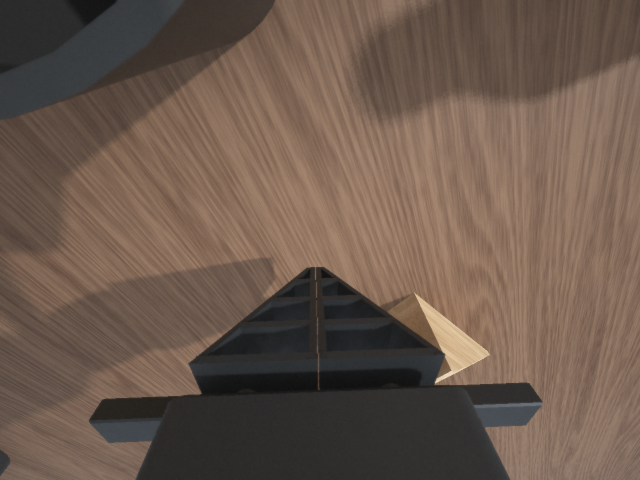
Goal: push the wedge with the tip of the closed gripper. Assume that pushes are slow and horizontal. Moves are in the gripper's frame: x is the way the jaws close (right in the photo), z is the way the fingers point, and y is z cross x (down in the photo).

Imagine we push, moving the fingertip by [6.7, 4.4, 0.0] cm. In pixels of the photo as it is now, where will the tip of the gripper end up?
[441, 340]

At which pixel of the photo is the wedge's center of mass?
[438, 348]

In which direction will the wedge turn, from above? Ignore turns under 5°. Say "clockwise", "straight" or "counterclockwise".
clockwise

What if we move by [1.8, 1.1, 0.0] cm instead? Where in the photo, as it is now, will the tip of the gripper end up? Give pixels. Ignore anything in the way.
[355, 296]

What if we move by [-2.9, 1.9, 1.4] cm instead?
[261, 292]

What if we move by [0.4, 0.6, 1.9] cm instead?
[322, 264]

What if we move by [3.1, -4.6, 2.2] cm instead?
[385, 162]
